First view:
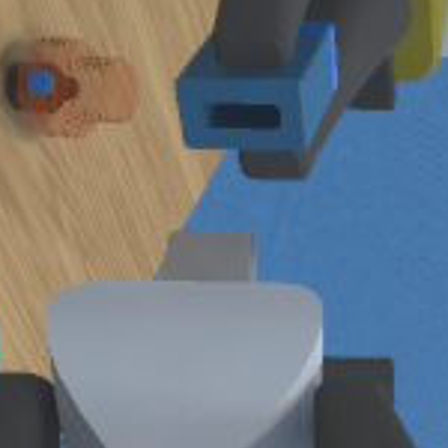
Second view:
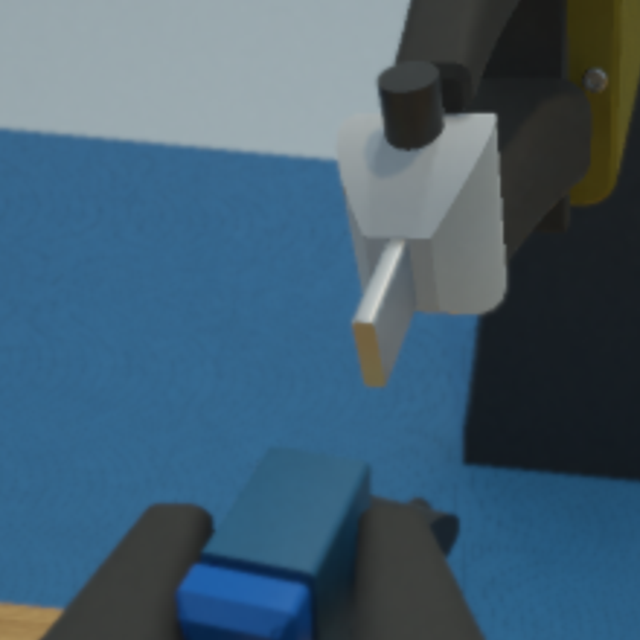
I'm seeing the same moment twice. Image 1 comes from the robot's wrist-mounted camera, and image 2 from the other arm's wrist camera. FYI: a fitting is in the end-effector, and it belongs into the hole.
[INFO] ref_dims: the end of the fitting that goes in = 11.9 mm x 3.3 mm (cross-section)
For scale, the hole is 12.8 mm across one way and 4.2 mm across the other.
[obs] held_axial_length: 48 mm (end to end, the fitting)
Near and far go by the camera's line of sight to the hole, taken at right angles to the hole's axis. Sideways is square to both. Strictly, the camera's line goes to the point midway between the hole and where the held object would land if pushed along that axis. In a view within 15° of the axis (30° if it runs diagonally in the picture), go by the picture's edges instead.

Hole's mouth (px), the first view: [240, 116]
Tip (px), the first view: [213, 241]
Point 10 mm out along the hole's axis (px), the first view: [223, 145]
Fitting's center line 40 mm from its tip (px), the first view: [184, 438]
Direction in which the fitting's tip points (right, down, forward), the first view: [0.01, -0.62, 0.78]
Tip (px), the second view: [369, 355]
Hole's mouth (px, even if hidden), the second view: [322, 524]
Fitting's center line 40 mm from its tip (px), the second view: [436, 188]
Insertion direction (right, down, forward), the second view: [-0.27, 0.60, -0.75]
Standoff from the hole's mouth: 31 mm
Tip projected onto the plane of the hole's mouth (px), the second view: [291, 490]
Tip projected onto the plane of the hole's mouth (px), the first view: [268, 138]
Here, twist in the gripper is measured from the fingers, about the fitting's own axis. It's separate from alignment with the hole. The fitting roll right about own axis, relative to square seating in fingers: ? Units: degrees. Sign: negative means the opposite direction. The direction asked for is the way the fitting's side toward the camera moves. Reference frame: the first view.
0
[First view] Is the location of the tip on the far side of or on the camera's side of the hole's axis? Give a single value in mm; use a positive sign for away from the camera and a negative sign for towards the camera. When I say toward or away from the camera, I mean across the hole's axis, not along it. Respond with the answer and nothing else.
1
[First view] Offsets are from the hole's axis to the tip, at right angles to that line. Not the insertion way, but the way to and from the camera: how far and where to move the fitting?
1 mm closer to the camera
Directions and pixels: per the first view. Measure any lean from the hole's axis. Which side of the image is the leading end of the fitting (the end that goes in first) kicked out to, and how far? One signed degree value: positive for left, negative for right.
10°
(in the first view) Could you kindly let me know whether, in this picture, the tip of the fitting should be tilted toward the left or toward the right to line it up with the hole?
The tip should be tilted toward the right.
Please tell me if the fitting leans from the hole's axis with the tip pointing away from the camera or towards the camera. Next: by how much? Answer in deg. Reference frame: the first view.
Away, 6°
